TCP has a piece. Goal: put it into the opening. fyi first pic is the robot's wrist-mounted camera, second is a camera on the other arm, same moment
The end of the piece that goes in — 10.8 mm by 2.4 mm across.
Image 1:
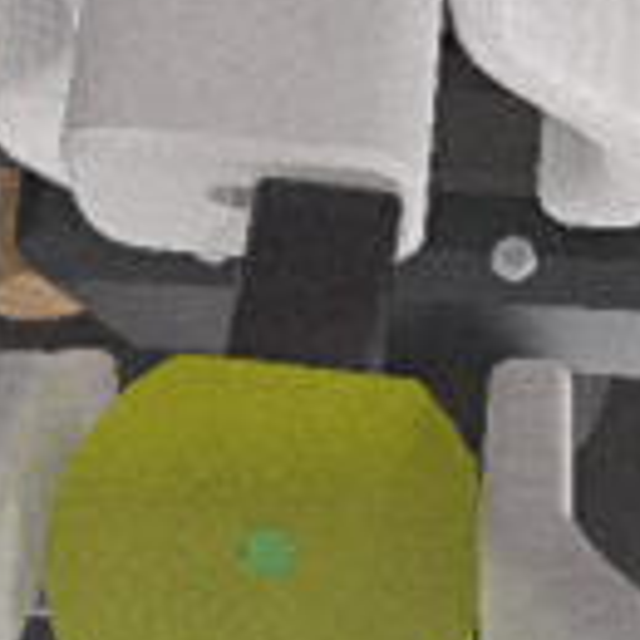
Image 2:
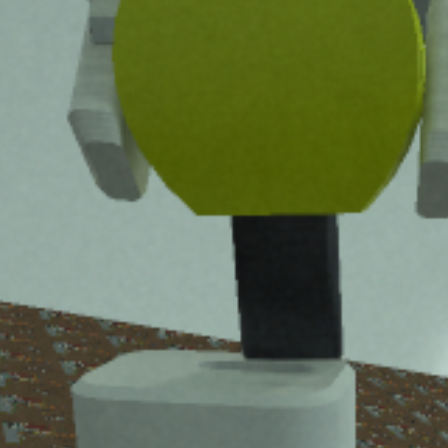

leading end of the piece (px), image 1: (330, 190)
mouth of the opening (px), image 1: (289, 201)
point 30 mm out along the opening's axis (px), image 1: (244, 602)
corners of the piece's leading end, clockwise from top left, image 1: (258, 174), (400, 192), (399, 206), (261, 189)
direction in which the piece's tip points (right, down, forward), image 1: [0.09, -0.94, 0.34]
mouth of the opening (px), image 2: (256, 366)
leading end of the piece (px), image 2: (292, 357)
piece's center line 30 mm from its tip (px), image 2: (273, 40)
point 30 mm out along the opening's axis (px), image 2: (245, 40)
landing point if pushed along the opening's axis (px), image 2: (292, 361)
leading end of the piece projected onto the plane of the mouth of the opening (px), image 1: (330, 185)
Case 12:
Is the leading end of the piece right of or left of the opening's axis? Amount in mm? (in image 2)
right, 3.8 mm
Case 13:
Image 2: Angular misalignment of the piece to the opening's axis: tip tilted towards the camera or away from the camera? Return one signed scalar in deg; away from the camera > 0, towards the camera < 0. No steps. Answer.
0
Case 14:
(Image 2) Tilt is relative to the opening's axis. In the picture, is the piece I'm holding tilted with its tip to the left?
No
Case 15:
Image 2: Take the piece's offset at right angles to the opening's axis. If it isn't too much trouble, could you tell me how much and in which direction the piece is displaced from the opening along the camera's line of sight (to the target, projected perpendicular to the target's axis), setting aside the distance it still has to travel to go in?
2.5 mm away from the camera
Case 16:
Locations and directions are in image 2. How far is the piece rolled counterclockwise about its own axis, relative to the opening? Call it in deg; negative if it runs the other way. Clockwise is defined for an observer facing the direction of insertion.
+1
